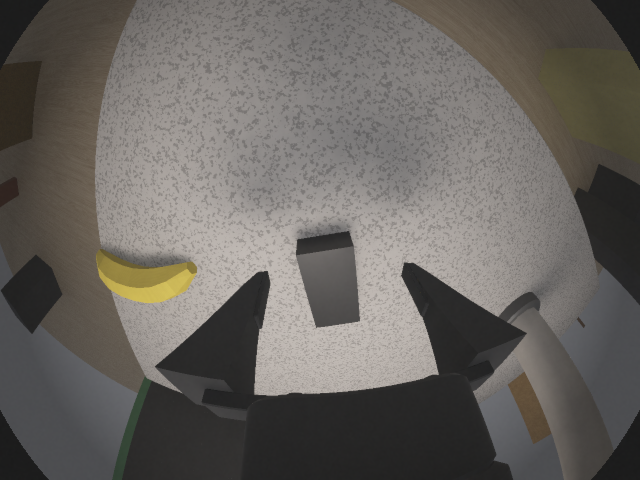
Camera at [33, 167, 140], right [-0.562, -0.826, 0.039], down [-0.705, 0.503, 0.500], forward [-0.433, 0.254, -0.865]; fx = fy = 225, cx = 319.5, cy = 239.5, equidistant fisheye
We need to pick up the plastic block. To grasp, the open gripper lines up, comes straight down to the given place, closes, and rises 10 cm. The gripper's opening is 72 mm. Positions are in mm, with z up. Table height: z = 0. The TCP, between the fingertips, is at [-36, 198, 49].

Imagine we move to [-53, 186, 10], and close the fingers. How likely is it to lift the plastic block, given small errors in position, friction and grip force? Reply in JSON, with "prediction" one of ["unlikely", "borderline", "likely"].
{"prediction": "unlikely"}

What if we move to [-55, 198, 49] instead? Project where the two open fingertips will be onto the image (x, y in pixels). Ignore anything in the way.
[291, 298] and [412, 288]

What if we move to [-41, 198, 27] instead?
[280, 260] and [394, 253]

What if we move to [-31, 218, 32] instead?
[245, 268] and [362, 263]

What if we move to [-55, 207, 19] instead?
[284, 272] and [387, 266]
